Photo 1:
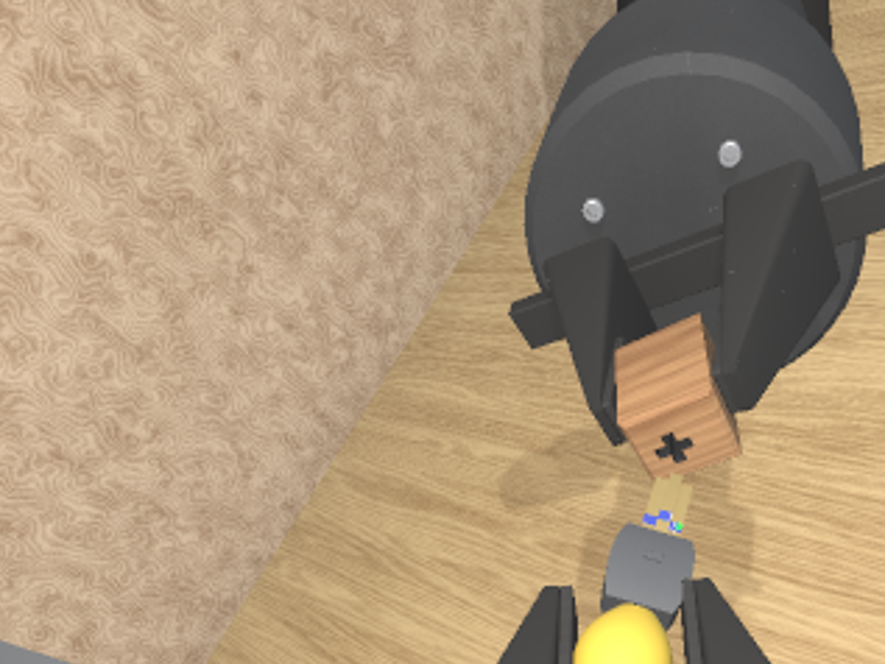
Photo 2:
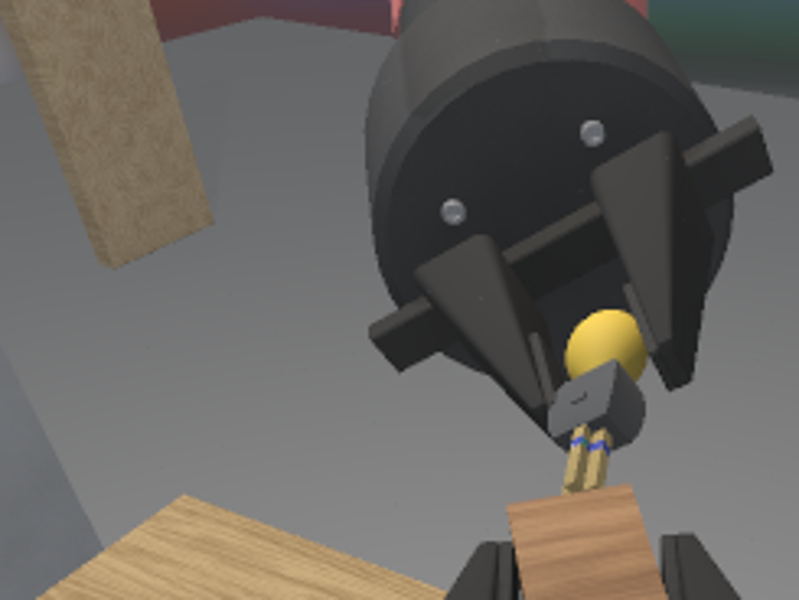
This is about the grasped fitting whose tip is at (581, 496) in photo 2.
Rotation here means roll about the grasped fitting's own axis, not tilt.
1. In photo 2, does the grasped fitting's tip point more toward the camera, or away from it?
Toward
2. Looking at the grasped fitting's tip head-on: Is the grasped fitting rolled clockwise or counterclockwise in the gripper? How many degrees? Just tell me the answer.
Counterclockwise, 10 deg
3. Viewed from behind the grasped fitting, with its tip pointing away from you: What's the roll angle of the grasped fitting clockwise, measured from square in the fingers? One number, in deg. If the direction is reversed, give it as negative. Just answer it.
10
